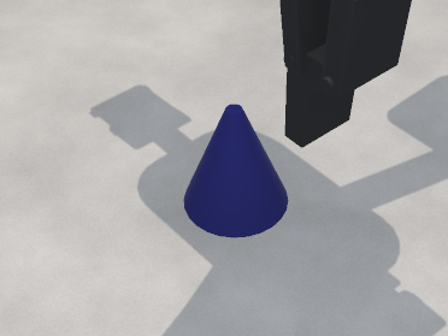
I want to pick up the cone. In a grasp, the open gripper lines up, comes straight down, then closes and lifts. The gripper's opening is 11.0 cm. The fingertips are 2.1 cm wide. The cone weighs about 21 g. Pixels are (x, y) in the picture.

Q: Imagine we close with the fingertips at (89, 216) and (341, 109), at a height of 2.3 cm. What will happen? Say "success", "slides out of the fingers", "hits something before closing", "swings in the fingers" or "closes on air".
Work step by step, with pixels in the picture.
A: Way in: clear.
The fingers overlap it by 2.3 cm from their tips.
Width at the pads: 2.3 cm
Once gripped, the pads press on it about 20° from head-on.
Weight: about 21 g
Center of mass: (235, 174), 0.0 cm horizontally from the middle of where it's gripped
The pads can hold that.
Answer: success
